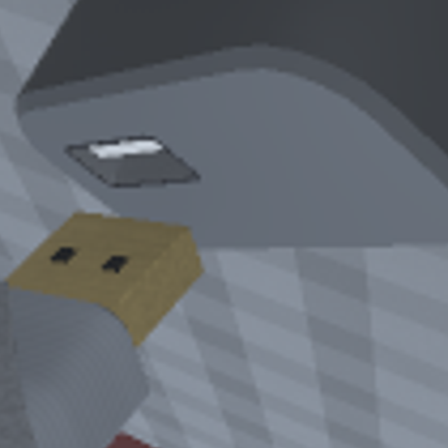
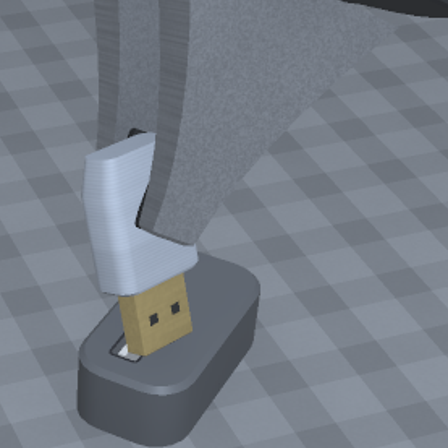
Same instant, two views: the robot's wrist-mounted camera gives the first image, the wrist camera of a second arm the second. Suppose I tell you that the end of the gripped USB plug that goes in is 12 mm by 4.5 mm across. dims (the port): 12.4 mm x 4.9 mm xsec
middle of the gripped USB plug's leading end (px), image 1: (139, 239)
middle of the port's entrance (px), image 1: (130, 163)
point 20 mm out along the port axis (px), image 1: (3, 390)
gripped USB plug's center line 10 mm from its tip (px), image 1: (65, 317)
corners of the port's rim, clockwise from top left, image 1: (67, 150), (152, 139), (197, 176), (110, 184)
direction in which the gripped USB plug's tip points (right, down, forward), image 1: [0.55, -0.51, 0.66]
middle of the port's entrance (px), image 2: (138, 337)
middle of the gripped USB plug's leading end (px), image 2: (160, 342)
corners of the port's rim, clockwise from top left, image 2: (141, 314), (166, 323), (135, 361), (110, 352)
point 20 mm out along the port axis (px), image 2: (145, 245)
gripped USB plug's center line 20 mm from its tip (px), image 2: (141, 233)
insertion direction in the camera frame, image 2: [-0.01, 0.76, 0.65]
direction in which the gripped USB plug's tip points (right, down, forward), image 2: [0.19, 0.91, 0.37]
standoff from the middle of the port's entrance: 3.3 mm
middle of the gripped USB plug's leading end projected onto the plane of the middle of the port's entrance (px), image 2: (159, 357)
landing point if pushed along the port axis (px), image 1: (158, 204)

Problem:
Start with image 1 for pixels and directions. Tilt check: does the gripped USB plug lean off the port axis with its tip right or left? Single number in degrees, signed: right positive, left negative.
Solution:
12.5

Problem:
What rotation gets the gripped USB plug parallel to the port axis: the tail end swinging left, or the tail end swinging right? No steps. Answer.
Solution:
right

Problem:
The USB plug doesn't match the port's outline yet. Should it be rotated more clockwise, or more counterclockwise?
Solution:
It should be rotated more counterclockwise.

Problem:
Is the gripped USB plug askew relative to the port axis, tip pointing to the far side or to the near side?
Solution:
far side

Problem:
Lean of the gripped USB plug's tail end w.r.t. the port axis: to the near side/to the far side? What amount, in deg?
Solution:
near side, 18.1 degrees

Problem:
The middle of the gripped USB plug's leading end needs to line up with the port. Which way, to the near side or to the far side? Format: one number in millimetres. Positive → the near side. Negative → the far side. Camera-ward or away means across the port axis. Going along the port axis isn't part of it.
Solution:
5.2

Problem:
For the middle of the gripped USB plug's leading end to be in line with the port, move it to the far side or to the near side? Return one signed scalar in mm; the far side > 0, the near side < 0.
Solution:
-5.2

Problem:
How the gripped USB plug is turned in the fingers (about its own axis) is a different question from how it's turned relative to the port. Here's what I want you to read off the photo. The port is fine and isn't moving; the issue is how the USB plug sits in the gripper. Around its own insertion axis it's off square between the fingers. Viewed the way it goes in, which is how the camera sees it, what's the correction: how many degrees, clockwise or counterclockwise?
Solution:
21.0 degrees clockwise

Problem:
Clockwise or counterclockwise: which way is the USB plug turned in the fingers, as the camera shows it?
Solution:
counterclockwise

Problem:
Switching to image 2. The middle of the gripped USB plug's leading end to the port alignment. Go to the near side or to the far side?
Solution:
far side

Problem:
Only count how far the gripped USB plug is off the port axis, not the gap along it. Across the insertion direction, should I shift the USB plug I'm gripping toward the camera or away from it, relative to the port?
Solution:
I should shift it away from the camera.

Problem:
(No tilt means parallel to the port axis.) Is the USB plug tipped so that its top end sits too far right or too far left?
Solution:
left

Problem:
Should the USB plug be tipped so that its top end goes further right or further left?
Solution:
right

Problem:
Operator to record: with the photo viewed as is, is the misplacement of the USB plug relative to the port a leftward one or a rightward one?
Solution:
Rightward

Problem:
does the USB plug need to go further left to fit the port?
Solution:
yes
